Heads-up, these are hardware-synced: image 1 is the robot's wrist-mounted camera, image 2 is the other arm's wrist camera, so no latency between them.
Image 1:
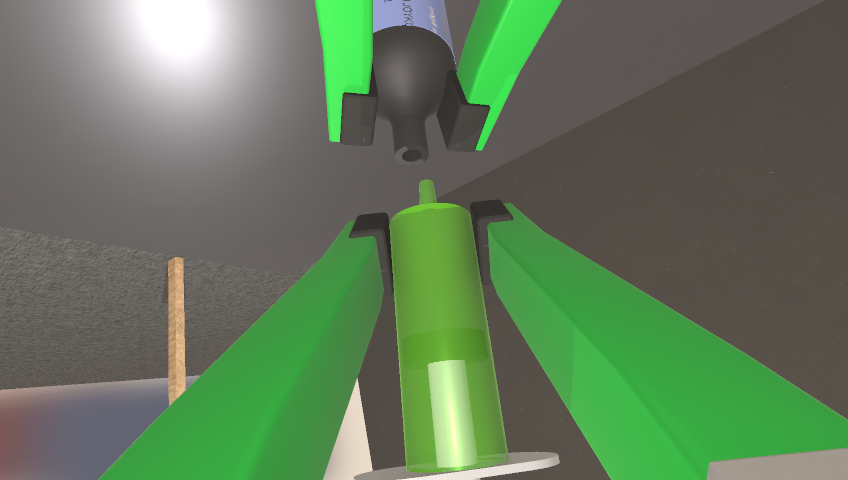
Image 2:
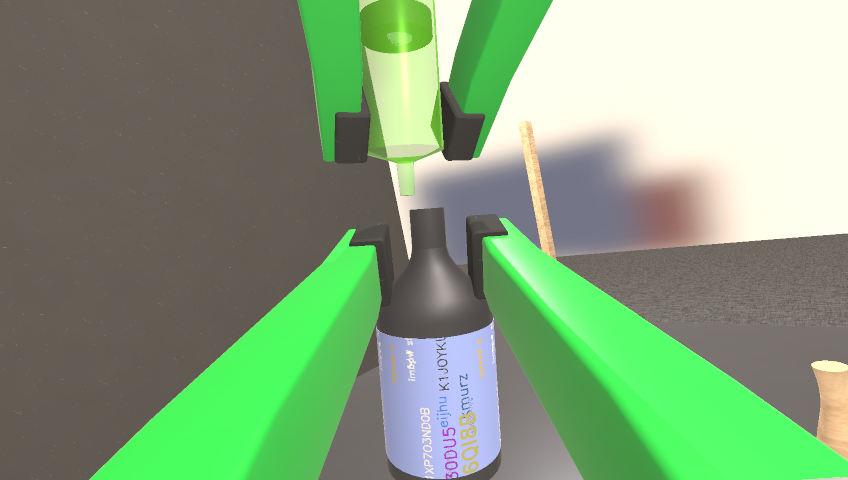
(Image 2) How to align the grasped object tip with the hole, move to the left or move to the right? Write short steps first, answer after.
Tip at (407, 195), hole at (426, 208)
Gap along the axis ≈ 4.1 mm
Pushed straight in, it lands at (408, 210)
Its miss has a component of 18.2 px to the left
Scale that way ≈ 3.65 px/mm
Offset = 18.2 / 3.65 = 5.0 mm
Answer: right
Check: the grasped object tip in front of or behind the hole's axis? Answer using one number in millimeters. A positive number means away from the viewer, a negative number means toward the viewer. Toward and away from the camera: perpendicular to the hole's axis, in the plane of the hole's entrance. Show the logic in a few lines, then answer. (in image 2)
Image 2: tip at (407, 195), hole at (426, 208)
Image 1: tip at (425, 183), hole at (411, 155)
Let g be the gap along the axis, d the offset away from image 2's camera, and s the offset to the right in image 2
s ≈ -5.0 mm
In image 2 it looks 4.1 mm out along the axis: 1.0 g = 4.1
In image 1 it looks 8.0 mm out along the axis: 0.81 g + 0.56 d - 0.15 s = 8.0
Solving: g = 4.1 mm, d = 7.0 mm
Answer: 7.0
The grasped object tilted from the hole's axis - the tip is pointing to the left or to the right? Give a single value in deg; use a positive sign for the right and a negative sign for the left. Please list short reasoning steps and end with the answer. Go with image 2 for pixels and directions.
Tip at (407, 195)
50 mm back along its center line: (395, 13)
If it were straight, that would be at (393, 11)
The difference has a component of 1.1 px to the right
At about 3.65 px/mm, that's 1.1 / 3.65 = 0.3 mm
Its back end leans asin(0.3 / 50) = 0° that way
Answer: 0
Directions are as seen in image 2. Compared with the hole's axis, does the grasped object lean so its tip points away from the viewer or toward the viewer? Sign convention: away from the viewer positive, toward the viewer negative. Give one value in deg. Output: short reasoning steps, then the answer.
Tip at (407, 195)
50 mm back along its center line: (395, 13)
If it were straight, that would be at (393, 11)
The difference has a component of 1.3 px away from the viewer
At about 1.74 px/mm, that's 1.3 / 1.74 = 0.7 mm
Its back end leans asin(0.7 / 50) = 1° that way, so its tip points toward the viewer
Answer: -1
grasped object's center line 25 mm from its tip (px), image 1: (435, 266)
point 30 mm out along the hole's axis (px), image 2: (418, 93)
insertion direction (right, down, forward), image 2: [0.07, 0.99, 0.07]
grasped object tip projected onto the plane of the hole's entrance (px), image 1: (424, 171)
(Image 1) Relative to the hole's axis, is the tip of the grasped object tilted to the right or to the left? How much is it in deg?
right, 1 degree
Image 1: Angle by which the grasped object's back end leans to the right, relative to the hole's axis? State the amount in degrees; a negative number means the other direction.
-1
